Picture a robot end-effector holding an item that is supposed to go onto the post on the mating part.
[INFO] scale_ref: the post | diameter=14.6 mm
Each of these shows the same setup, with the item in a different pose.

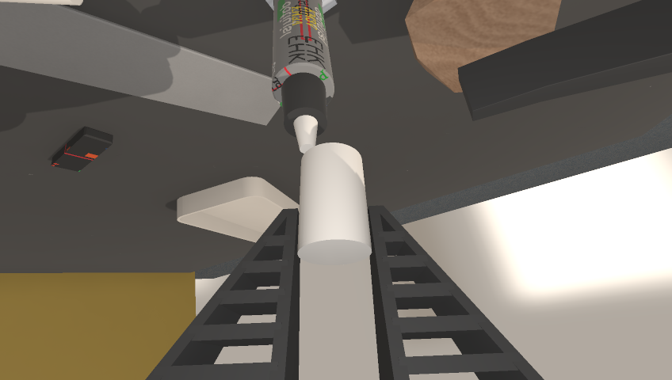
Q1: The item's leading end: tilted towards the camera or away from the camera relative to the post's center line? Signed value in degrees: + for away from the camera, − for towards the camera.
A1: 1
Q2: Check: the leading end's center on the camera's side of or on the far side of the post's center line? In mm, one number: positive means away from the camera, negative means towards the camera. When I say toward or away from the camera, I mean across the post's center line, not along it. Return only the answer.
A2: 6.3
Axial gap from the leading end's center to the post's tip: 0.8 mm

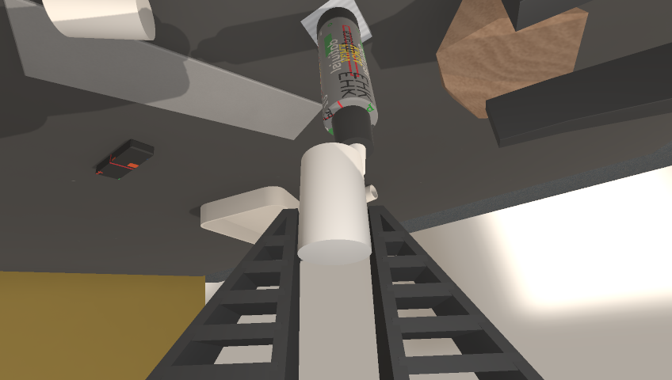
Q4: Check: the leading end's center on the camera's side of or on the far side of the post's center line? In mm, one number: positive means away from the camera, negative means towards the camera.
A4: -7.9
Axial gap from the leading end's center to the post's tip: 0.5 mm

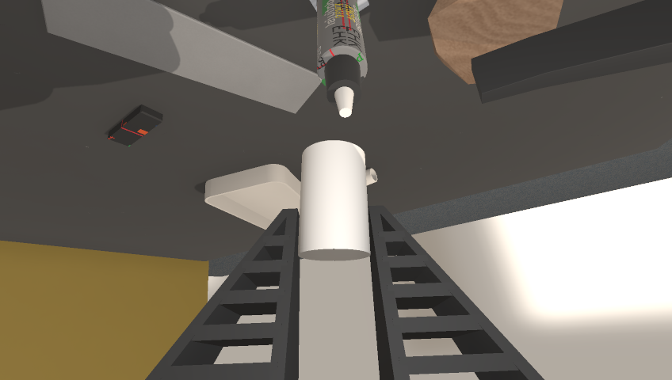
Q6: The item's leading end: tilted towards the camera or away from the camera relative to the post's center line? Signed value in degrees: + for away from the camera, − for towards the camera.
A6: -10
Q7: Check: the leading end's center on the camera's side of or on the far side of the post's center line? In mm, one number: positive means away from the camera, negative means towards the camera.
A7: -5.6
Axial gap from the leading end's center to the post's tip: 24.4 mm
